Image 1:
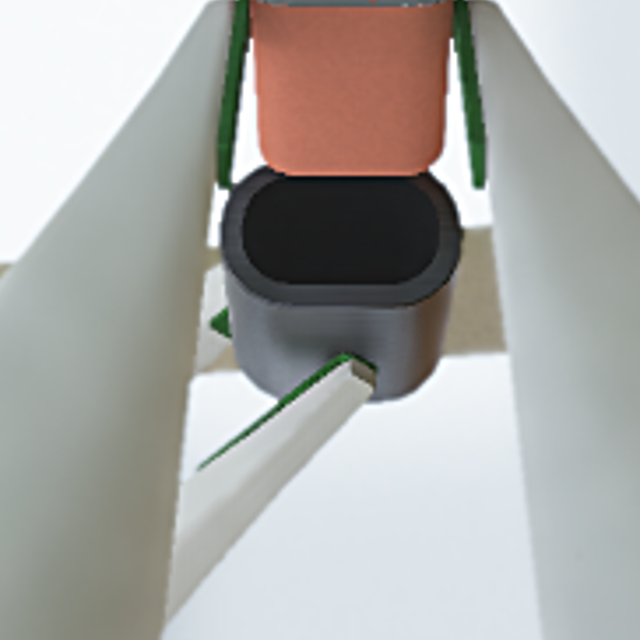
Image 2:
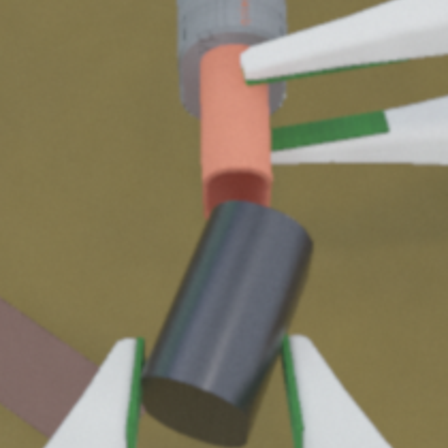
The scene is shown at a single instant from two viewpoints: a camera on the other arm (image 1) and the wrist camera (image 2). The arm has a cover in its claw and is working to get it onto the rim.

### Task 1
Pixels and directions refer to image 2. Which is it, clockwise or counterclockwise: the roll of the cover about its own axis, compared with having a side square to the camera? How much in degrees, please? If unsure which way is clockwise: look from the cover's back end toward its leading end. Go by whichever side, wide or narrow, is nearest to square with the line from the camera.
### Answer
8 degrees counterclockwise
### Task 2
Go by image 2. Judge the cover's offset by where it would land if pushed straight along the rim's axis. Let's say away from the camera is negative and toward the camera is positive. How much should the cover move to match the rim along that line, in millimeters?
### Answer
-1.0 mm
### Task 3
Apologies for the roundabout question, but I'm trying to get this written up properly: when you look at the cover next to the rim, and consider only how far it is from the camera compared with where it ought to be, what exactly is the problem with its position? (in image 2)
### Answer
It's too close to the camera
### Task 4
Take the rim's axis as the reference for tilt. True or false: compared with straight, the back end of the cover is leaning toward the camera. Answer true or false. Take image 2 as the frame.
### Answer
true
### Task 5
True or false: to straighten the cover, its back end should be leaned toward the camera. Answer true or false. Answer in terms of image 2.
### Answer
false
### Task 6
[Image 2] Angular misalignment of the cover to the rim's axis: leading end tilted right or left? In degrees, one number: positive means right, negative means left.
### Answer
21
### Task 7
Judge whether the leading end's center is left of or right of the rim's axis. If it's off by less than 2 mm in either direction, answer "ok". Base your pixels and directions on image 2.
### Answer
right
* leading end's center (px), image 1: (340, 229)
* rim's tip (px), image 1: (351, 139)
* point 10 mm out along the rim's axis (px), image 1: (351, 210)
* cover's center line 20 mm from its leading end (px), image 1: (339, 301)
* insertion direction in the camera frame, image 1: [0.00, -0.80, -0.60]
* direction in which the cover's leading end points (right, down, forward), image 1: [0.01, -0.53, -0.85]
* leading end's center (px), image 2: (260, 246)
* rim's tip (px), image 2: (236, 199)
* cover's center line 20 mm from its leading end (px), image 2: (217, 354)
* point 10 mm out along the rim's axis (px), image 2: (238, 253)
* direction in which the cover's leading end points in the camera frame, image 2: [0.35, -0.87, 0.35]
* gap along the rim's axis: 9.3 mm
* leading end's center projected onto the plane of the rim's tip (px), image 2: (258, 195)
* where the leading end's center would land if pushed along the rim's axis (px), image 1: (340, 162)
